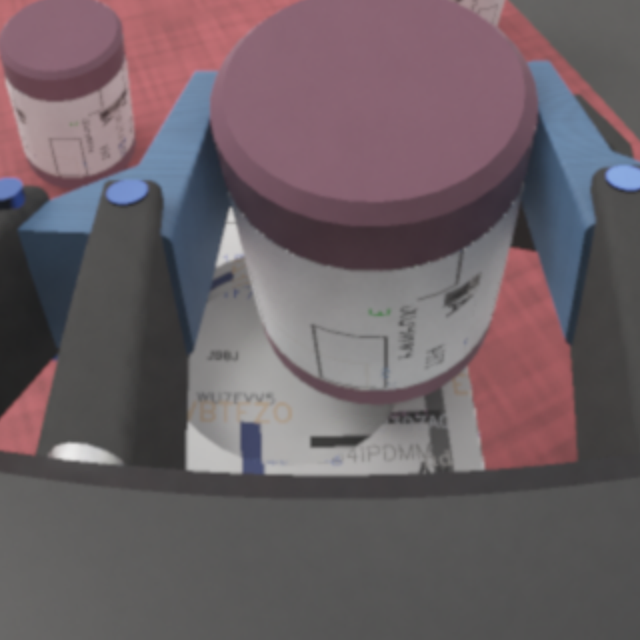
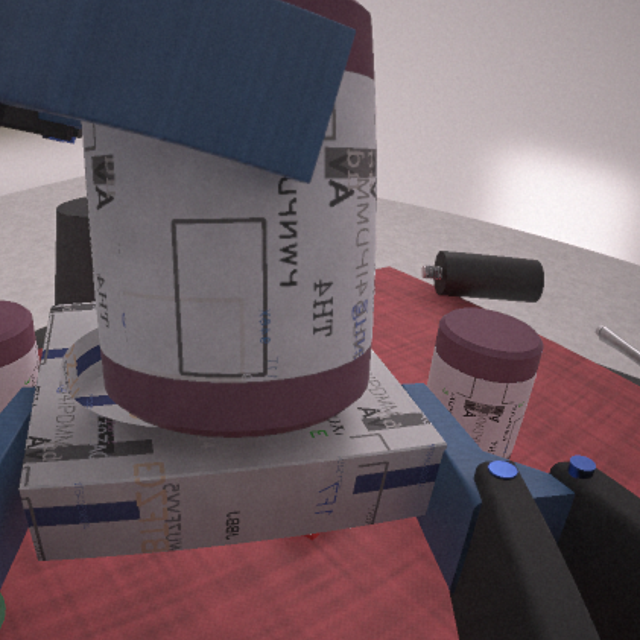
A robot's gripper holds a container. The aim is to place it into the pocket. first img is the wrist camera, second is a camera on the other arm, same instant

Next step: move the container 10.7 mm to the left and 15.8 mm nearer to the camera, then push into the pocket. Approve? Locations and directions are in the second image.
No. That move goes the wrong way. Tilt the container's rear end 2.0° to the right and 9.2° nearer to the camera, pivoting on its leading end. Move the container 10.7 mm to the left and 15.8 mm further from the camera. Then push it straight in.
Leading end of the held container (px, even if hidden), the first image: [376, 302]
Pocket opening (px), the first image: [285, 351]
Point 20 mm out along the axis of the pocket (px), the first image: [292, 298]
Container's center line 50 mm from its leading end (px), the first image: [374, 128]
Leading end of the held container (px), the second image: [236, 382]
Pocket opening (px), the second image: [176, 358]
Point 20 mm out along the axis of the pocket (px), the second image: [173, 261]
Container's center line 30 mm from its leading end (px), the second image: [231, 199]
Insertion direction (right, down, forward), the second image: [0.02, 0.86, 0.51]
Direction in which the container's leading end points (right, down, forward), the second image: [0.05, 0.93, 0.36]
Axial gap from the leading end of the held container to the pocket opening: 4.3 mm
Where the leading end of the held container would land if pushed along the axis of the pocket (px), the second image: [235, 404]
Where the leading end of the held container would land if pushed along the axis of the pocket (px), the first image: [373, 313]
